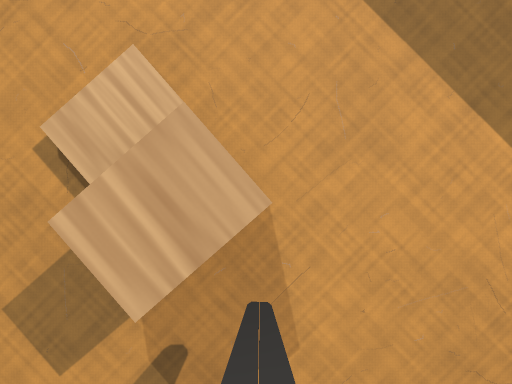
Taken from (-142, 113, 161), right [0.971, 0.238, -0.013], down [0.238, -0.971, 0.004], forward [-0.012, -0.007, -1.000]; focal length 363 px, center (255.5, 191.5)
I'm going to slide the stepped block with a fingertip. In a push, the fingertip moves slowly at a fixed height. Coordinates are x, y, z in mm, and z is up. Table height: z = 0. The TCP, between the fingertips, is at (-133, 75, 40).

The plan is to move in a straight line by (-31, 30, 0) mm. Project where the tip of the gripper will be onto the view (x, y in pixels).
(189, 198)

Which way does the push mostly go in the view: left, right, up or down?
up

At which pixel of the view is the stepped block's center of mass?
(170, 190)

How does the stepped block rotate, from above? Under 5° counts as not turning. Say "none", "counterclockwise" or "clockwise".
counterclockwise

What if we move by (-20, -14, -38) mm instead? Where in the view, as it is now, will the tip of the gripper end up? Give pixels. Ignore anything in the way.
(208, 299)

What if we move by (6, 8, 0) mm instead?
(283, 286)

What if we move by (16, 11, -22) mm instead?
(306, 271)

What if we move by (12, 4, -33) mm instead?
(290, 279)

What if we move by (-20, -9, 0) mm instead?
(194, 318)
